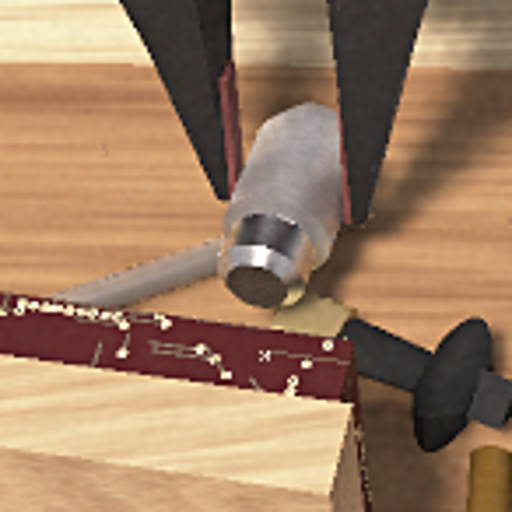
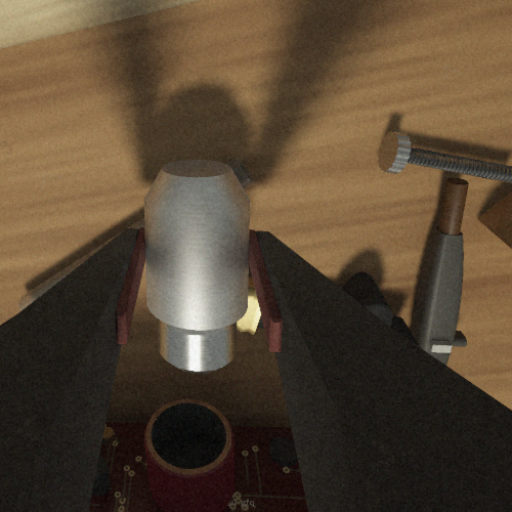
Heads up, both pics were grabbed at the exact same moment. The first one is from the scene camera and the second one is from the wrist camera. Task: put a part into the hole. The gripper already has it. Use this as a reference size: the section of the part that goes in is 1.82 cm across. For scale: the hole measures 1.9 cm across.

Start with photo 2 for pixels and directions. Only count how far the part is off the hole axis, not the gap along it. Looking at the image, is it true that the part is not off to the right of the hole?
No
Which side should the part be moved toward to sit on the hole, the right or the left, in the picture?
left
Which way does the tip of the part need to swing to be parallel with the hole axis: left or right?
right
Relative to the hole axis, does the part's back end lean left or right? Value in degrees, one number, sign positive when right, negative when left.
3.1
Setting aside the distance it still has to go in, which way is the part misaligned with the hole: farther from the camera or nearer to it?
Nearer
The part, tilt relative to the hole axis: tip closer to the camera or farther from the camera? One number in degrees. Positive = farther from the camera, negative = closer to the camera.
-6.5
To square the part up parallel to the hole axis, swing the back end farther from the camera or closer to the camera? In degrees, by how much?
closer, 6.5°
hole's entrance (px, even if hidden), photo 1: (209, 394)
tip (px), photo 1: (256, 286)
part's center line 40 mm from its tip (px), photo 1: (310, 146)
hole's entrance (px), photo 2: (188, 433)
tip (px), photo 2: (196, 355)
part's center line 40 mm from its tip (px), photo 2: (196, 191)
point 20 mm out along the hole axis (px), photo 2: (183, 370)
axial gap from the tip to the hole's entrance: 25.5 mm
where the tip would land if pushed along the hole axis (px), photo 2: (202, 438)
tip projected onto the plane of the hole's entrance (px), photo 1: (226, 393)
